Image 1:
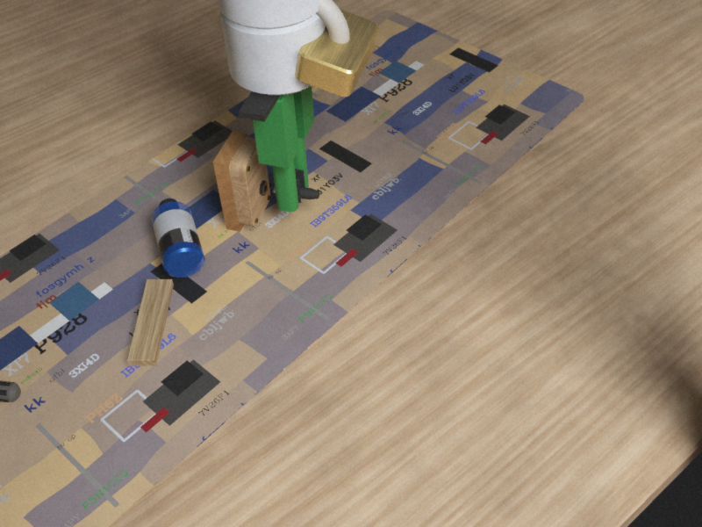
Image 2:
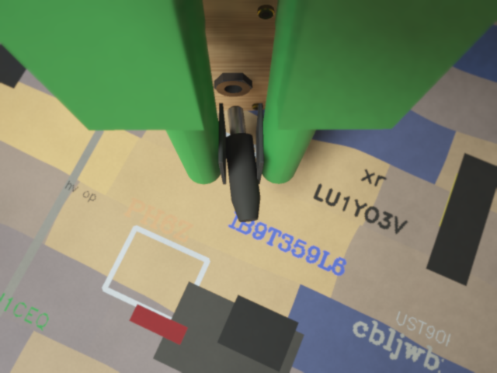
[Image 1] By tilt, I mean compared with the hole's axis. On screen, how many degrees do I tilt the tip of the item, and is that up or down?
4°, up

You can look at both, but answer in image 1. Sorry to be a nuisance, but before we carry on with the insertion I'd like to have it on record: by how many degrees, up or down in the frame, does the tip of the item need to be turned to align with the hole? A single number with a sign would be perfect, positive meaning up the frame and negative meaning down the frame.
+4°

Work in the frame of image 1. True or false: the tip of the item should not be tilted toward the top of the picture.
False

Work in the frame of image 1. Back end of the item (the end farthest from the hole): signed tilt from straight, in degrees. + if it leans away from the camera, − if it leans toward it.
4°
